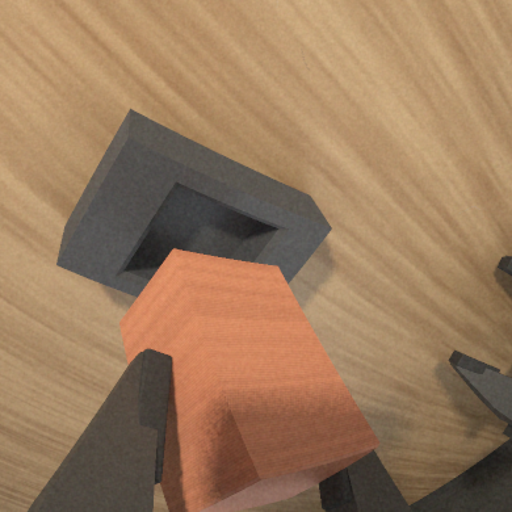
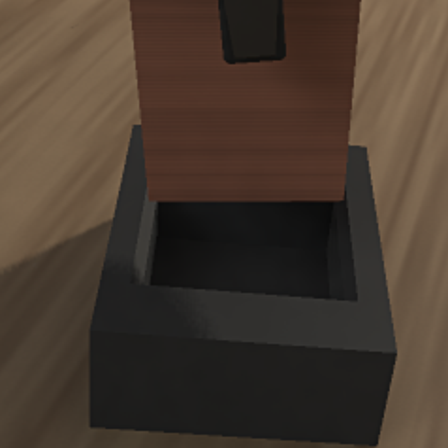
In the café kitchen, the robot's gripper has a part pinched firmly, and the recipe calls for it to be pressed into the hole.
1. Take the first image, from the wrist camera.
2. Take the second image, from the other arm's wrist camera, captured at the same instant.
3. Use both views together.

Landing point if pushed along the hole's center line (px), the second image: [238, 221]
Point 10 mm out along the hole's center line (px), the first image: [206, 277]
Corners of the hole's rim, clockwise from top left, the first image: [178, 190], [280, 232], [221, 307], [123, 274]
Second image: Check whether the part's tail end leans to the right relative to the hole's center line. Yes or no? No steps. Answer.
No
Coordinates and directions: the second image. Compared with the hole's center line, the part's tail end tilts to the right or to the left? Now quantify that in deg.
4.3° left
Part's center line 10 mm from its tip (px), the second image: [245, 94]
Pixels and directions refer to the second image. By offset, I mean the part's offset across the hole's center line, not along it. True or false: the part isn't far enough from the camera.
False
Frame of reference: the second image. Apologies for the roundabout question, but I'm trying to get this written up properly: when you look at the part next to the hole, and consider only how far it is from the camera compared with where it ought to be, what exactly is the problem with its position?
It's too far from the camera
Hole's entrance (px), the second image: [247, 230]
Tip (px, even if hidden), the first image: [197, 295]
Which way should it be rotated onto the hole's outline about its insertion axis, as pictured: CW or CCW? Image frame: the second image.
CW
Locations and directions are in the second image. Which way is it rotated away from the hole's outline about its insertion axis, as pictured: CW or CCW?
CCW
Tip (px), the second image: [245, 139]
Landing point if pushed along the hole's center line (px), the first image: [190, 256]
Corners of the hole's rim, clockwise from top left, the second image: [159, 174], [335, 190], [346, 293], [143, 277]
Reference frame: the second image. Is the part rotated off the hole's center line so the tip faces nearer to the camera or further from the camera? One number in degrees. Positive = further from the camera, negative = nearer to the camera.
+12.5
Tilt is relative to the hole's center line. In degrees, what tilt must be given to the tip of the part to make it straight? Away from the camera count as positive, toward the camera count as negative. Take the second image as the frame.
-12.5°
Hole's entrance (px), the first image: [201, 255]
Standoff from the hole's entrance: 17.1 mm
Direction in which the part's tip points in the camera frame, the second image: [-0.05, 0.66, 0.75]
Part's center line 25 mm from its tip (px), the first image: [227, 372]
